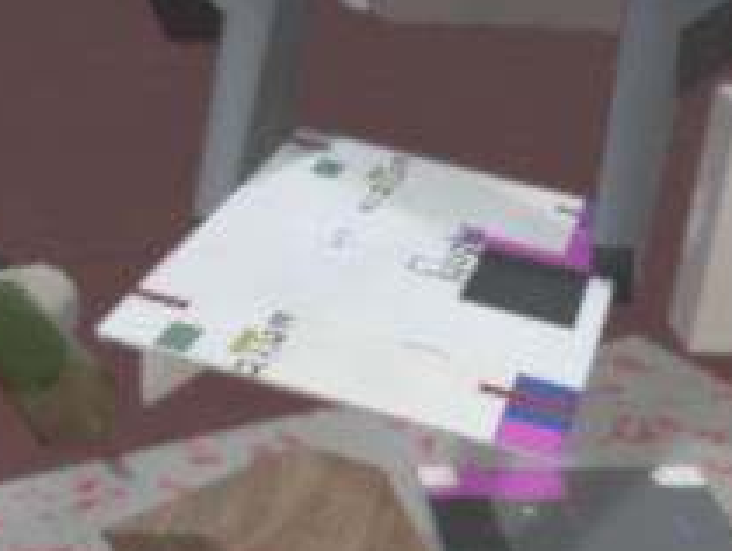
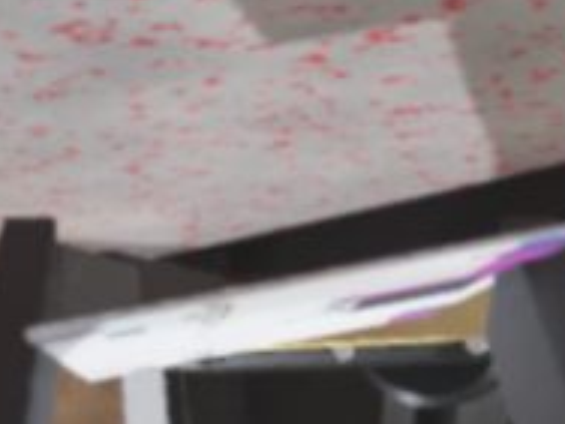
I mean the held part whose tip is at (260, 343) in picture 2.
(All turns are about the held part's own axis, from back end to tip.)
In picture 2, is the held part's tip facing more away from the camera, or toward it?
Away
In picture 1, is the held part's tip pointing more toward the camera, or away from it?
Toward
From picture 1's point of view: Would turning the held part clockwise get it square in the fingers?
No
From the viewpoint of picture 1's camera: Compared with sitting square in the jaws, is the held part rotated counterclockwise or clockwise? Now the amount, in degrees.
11° clockwise
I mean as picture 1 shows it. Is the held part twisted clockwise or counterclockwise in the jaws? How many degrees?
11° clockwise
